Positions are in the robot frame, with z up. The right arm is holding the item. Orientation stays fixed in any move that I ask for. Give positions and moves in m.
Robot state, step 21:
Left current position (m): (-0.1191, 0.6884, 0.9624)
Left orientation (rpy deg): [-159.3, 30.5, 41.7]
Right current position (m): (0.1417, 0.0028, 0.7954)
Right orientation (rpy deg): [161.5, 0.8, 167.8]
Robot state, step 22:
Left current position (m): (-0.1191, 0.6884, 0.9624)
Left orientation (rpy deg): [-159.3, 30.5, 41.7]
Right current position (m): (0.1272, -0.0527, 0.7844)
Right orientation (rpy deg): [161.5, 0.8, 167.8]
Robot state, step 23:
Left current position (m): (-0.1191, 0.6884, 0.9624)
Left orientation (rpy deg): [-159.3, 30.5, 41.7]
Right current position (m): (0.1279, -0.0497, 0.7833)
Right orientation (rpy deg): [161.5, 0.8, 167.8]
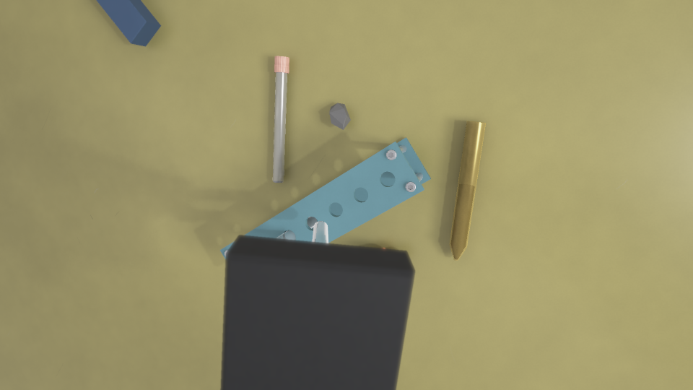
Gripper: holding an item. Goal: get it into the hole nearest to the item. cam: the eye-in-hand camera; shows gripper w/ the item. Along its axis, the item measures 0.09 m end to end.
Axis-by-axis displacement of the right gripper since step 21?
(-0.0138, -0.0525, -0.0121)
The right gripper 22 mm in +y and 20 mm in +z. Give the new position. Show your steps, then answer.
Now at (0.1279, -0.0497, 0.7833)
Move by (0.0000, 0.0220, 0.0200)
x: 0.1279 + 0.0000 = 0.1279
y: -0.0497 + 0.0220 = -0.0277
z: 0.7833 + 0.0200 = 0.8033
=> (0.1279, -0.0277, 0.8033)
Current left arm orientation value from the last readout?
[-159.3, 30.5, 41.7]
